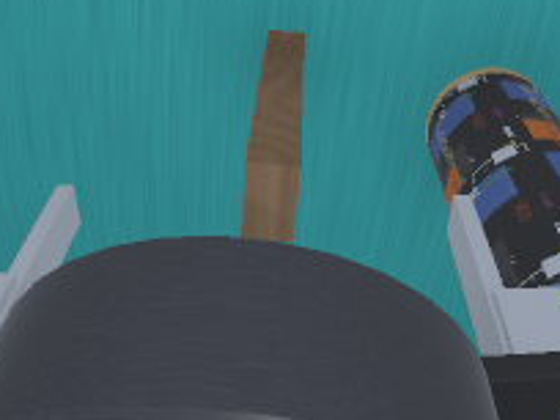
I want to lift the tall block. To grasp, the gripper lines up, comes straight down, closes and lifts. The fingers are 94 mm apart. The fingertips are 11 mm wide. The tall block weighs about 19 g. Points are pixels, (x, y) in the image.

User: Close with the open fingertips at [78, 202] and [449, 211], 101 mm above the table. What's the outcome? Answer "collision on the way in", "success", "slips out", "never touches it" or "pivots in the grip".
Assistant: never touches it
